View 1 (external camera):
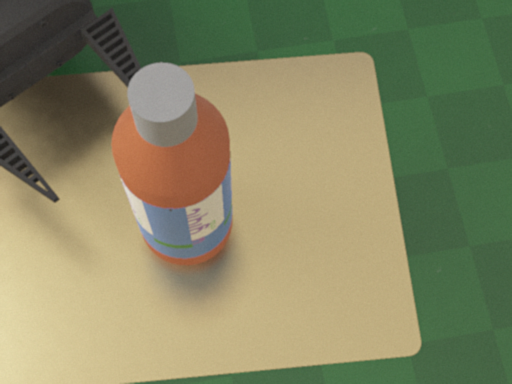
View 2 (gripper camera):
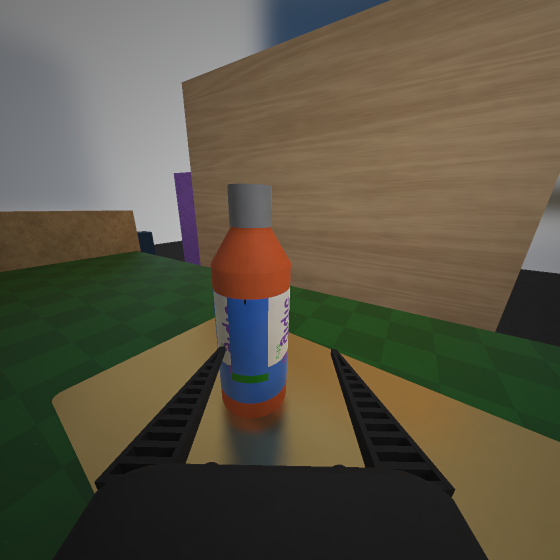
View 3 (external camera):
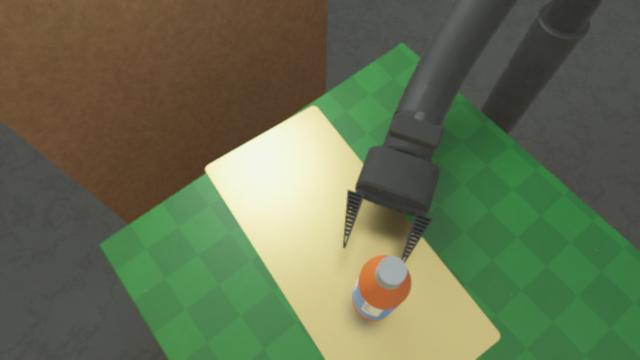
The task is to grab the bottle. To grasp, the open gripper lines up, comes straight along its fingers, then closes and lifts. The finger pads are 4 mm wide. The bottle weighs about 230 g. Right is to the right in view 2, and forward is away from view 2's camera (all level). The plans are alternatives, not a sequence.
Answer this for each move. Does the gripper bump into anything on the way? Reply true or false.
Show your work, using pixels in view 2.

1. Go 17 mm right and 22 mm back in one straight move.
Path of the gripper's tip: (278, 350) to (309, 376)
Height above the table: 66 mm to 66 mm
Nothing is in the way.
Answer: false

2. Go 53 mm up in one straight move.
Path of the gripper's tip: (278, 350) to (279, 270)
Height above the table: 66 mm to 120 mm
Nothing is in the way.
Answer: false
